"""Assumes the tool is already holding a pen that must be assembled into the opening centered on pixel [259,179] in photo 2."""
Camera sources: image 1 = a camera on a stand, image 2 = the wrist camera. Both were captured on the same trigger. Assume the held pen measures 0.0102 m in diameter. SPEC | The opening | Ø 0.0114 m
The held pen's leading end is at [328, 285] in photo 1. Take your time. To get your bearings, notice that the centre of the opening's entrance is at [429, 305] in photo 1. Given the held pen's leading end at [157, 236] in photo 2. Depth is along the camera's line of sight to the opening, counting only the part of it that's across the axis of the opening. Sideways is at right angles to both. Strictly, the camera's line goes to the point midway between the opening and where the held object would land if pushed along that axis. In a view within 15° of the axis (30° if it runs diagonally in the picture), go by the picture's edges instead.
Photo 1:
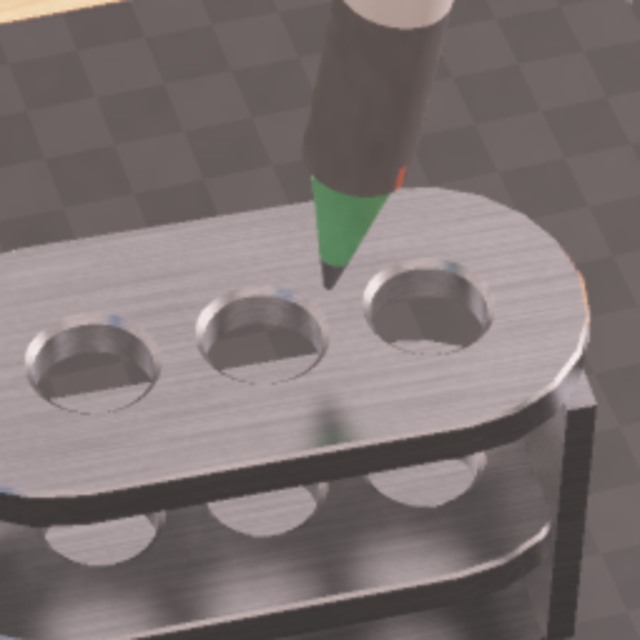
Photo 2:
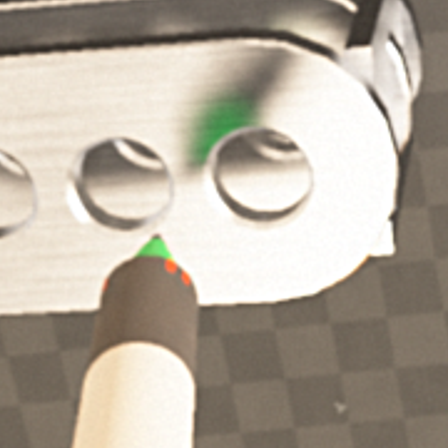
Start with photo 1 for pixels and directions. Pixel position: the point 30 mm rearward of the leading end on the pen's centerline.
[381, 49]
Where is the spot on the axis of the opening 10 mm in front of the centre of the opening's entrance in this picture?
[432, 233]
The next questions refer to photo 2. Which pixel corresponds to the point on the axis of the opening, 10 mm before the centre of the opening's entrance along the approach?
[246, 213]
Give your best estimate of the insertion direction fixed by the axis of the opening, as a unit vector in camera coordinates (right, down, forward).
[0.15, -0.40, 0.90]
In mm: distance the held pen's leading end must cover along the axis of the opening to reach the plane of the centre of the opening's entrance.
8.3 mm
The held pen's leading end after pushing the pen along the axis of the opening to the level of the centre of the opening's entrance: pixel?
[170, 207]
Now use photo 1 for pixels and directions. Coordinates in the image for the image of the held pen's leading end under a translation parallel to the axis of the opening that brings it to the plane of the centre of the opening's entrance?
[327, 345]
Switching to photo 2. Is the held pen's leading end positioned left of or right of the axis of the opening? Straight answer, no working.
left
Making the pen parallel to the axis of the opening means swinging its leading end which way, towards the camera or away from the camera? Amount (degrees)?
towards, 4 degrees
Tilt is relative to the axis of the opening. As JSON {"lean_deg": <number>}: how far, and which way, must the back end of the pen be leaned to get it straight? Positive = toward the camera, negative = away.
{"lean_deg": -4}
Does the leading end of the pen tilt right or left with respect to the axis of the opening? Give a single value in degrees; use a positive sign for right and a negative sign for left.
-7
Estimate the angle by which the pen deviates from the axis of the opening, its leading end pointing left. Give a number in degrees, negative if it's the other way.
7
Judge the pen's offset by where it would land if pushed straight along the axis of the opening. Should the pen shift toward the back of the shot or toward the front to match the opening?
Toward the front
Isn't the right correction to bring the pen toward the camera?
Yes
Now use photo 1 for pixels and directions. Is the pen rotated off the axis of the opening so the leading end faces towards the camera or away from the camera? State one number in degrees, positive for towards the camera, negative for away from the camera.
2
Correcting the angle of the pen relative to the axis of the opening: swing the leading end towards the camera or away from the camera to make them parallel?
away
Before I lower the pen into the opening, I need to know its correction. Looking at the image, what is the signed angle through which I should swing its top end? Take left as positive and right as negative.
8°
